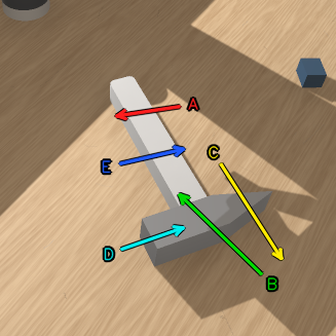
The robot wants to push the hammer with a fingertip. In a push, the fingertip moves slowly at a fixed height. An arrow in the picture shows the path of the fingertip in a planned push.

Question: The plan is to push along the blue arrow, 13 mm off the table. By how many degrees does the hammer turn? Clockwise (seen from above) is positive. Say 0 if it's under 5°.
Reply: 28
